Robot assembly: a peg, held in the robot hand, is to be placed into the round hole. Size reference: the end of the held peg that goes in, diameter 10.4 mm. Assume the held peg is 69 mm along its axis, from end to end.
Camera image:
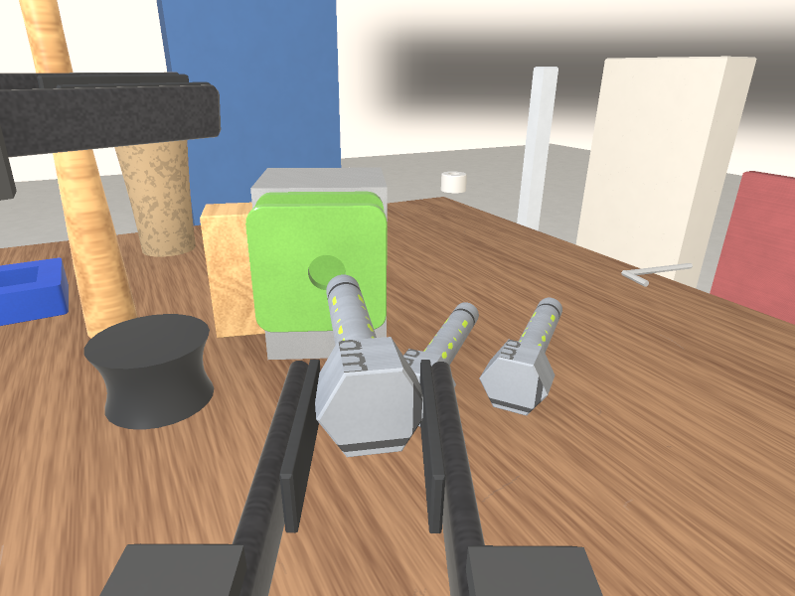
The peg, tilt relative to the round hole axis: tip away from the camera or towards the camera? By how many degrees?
2° away

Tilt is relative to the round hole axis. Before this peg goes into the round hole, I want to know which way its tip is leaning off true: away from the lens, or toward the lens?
Away from the lens

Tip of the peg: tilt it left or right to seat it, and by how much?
Right by 6°

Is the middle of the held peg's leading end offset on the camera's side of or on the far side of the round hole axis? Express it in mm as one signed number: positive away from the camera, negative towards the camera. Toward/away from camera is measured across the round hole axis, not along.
2.6

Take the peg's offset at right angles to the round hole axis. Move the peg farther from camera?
No
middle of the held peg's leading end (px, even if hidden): (342, 289)
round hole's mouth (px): (326, 272)
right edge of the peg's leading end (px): (356, 289)
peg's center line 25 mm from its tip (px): (351, 322)
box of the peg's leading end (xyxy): [329, 276, 356, 301]
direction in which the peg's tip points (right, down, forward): [-0.17, -0.37, 0.91]
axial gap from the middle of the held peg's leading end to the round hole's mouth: 6.4 mm
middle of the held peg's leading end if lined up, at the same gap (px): (326, 280)
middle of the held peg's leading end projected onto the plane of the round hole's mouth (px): (343, 281)
